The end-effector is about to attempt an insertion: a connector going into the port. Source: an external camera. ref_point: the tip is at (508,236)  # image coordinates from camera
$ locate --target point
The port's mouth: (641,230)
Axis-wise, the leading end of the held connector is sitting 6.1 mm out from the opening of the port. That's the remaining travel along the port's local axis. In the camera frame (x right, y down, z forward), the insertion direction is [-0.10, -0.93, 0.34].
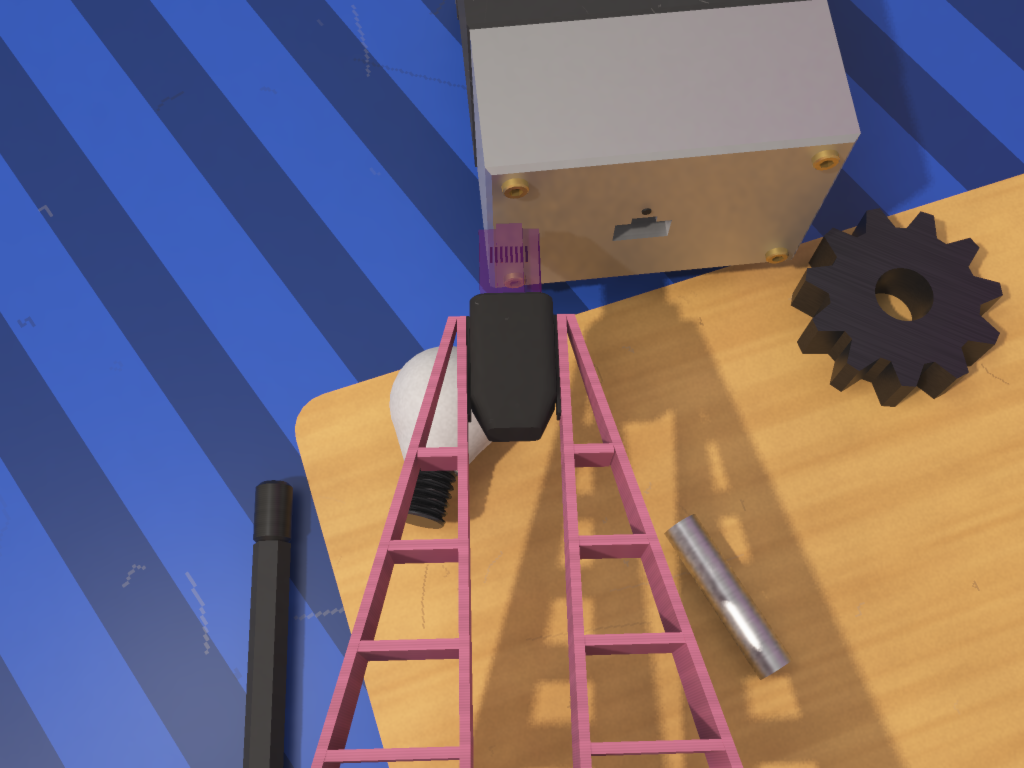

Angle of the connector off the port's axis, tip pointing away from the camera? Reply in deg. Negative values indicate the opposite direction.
1
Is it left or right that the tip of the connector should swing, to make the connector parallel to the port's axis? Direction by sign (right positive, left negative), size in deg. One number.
-4
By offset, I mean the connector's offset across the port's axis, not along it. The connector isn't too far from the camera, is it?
No, it isn't.
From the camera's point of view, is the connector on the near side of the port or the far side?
The near side.
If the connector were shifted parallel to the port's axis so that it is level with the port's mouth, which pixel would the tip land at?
(505,209)
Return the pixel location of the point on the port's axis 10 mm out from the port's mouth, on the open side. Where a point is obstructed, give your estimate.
(648,273)
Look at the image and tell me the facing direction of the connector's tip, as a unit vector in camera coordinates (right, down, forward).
[-0.03, -0.94, 0.35]
